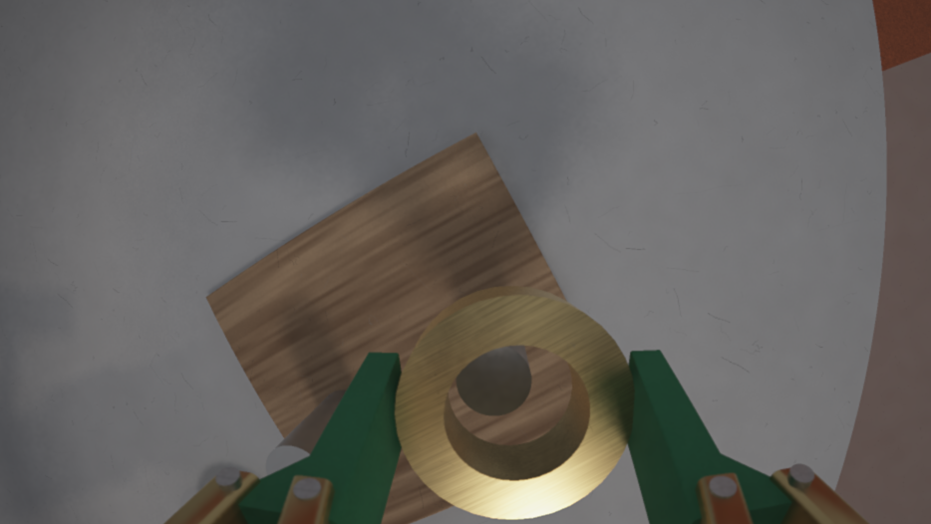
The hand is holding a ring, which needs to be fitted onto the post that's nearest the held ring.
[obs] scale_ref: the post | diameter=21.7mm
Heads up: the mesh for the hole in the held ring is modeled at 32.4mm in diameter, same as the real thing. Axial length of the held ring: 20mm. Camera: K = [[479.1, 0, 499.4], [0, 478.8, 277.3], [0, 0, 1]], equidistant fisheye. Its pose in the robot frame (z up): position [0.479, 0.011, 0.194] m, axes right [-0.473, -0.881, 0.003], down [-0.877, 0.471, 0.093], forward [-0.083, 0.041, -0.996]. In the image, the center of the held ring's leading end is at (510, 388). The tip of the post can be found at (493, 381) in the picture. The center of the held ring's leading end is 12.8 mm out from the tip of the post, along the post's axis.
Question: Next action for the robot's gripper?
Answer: Tilt the ring's rear end 3 degrees left, pivoting on its leading end. Shift the ring 0.004 m left. Then push it straight on.
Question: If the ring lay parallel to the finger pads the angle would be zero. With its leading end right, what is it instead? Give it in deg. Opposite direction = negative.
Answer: -5
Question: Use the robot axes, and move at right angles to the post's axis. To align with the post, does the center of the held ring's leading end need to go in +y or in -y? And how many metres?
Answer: +y, 0.005 m
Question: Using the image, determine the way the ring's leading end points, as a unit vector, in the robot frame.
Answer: [0.01, 0.05, -1.00]
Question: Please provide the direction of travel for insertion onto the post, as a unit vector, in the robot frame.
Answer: [0.00, 0.00, -1.00]
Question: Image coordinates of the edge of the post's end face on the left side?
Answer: (456, 381)
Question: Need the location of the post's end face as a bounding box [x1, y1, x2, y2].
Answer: [456, 344, 531, 415]
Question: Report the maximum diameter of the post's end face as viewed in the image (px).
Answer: 76 px
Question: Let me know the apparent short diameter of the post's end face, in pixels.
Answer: 71 px
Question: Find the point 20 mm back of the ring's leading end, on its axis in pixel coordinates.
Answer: (517, 416)
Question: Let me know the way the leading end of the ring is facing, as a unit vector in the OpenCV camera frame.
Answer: [-0.06, -0.08, 1.00]
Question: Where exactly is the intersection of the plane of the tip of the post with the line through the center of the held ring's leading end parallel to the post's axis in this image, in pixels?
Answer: (509, 374)
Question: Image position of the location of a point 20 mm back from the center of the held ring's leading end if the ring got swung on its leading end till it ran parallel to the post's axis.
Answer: (512, 417)
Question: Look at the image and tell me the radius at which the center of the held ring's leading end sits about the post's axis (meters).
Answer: 0.005 m
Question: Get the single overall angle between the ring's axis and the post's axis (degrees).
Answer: 3 degrees
